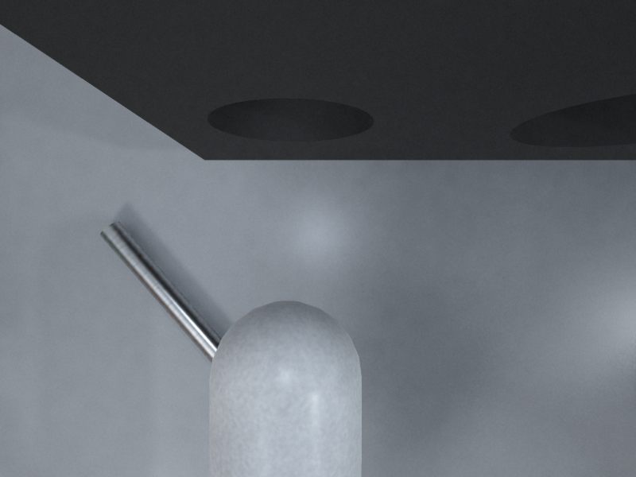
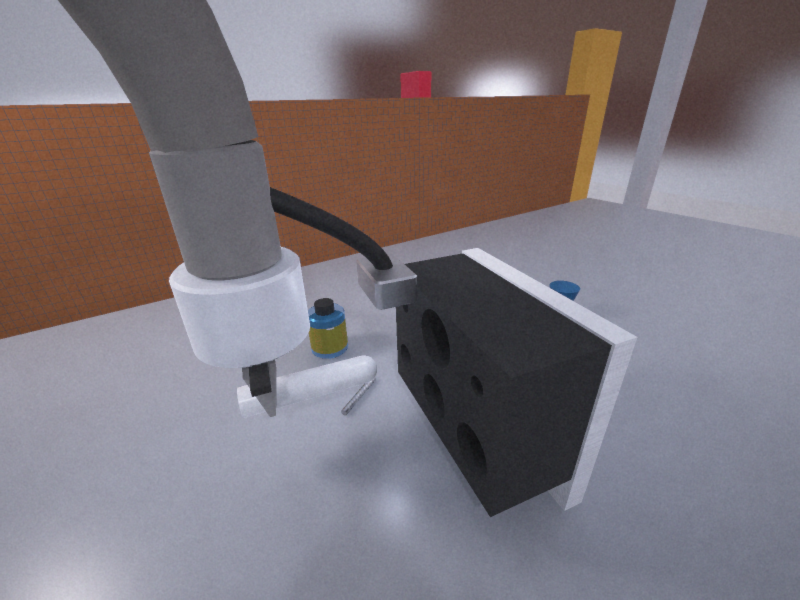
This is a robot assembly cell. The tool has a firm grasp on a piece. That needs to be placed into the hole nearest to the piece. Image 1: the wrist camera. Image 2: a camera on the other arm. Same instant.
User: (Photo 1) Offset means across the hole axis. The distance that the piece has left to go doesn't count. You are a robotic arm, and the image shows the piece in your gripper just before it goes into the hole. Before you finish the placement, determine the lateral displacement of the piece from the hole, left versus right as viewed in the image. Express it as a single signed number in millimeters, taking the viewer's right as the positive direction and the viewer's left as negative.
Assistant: -1 mm
